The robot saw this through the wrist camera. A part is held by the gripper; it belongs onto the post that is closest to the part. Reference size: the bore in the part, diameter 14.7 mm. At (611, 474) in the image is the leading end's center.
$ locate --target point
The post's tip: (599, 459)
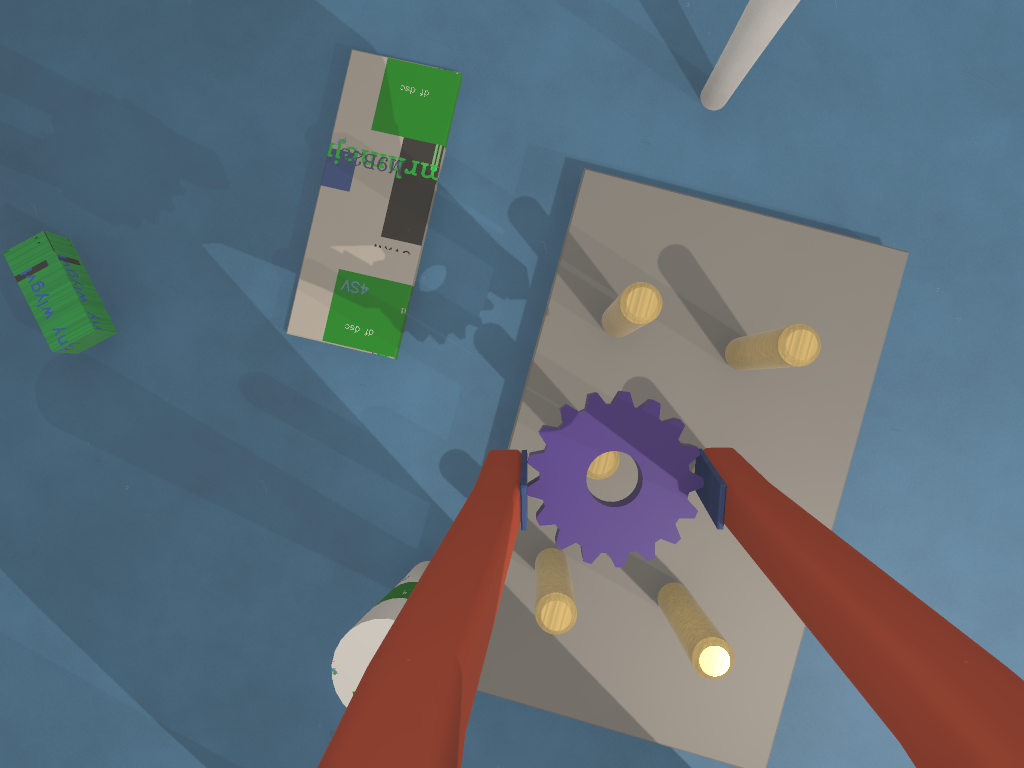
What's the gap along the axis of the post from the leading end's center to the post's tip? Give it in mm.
Can't tell exactly from nearly end-on: about 15 to 37 mm. A look from the side would settle it.
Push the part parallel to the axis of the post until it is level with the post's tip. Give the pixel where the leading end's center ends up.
(598, 460)
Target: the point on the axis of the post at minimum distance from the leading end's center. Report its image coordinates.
(611, 473)
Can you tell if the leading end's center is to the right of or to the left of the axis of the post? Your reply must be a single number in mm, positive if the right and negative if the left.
0
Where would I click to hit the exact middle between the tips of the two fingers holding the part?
(610, 468)
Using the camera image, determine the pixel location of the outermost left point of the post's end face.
(583, 459)
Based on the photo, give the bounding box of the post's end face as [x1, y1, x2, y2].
[584, 444, 614, 474]
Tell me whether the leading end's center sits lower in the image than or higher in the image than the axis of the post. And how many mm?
0 mm
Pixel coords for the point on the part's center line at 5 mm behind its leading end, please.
(613, 477)
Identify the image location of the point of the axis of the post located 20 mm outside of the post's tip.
(606, 467)
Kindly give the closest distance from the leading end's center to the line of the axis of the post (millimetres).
0 mm
